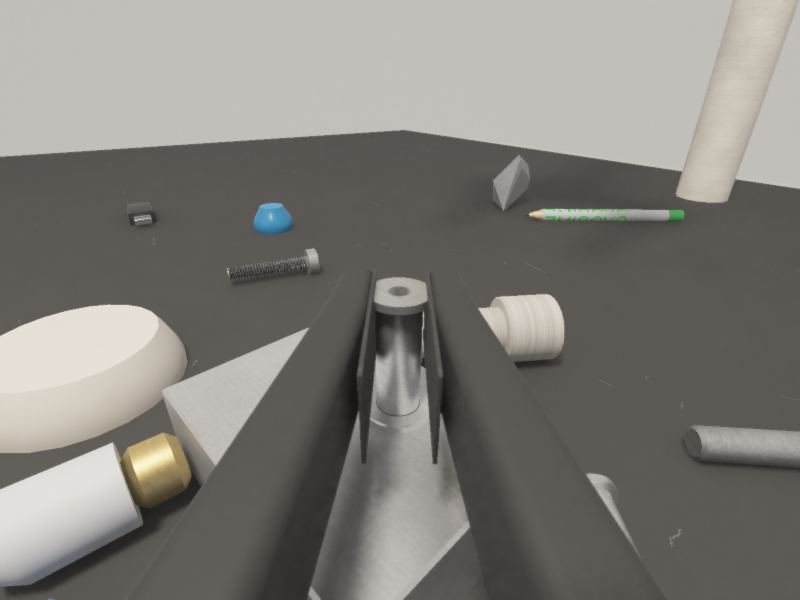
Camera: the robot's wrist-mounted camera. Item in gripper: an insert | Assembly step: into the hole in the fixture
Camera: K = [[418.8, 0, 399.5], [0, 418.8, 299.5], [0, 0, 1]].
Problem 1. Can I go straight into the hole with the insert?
Yes. It's lined up and straight, so push it straight in.
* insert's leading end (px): (398, 400)
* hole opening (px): (398, 401)
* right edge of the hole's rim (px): (420, 401)
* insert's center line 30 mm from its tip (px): (399, 302)
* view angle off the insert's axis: 49°
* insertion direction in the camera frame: [-0.01, 0.89, 0.46]
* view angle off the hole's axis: 49°
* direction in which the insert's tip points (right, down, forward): [-0.01, 0.89, 0.46]
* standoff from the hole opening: 0.2 mm
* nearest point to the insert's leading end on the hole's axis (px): (398, 400)
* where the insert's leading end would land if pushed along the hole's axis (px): (398, 400)
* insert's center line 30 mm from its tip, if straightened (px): (398, 302)
